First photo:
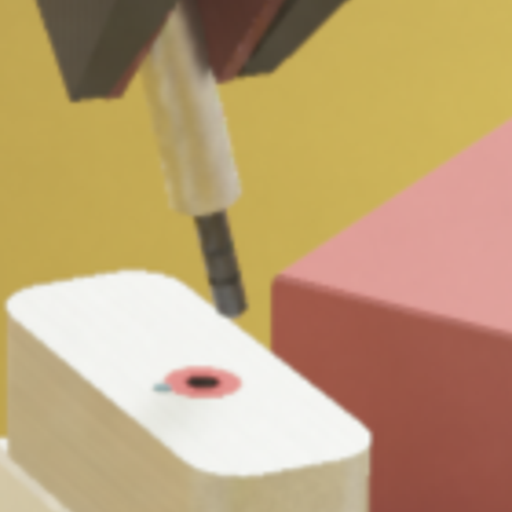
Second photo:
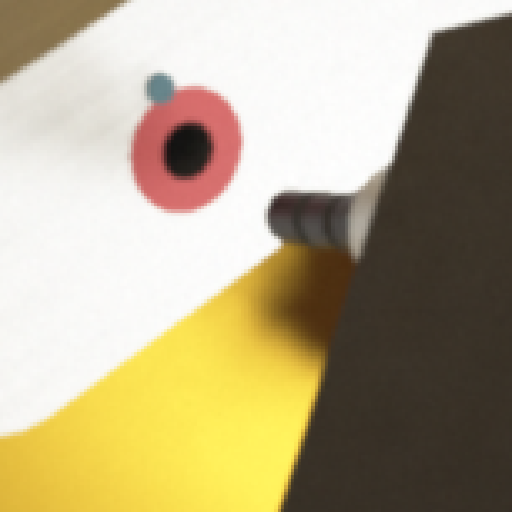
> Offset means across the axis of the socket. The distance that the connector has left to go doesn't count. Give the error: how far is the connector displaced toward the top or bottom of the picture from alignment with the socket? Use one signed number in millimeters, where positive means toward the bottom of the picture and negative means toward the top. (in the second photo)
+1.4 mm
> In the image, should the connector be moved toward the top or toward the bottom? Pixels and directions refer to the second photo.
Top
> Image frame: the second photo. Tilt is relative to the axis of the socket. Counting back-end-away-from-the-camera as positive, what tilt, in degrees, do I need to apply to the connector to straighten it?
11 degrees
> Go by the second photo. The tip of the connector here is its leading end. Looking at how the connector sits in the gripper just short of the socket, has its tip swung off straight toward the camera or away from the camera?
Its tip has swung 11° away from the camera.
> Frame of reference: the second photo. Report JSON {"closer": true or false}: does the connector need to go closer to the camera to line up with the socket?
{"closer": true}
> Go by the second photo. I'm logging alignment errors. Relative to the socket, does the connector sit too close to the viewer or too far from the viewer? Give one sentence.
It sits too far from the viewer.
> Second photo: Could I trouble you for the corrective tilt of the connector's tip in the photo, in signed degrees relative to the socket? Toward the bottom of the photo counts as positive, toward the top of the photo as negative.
-9°
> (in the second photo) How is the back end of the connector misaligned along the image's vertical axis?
Tilted up
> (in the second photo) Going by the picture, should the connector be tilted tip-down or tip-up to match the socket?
tip-up
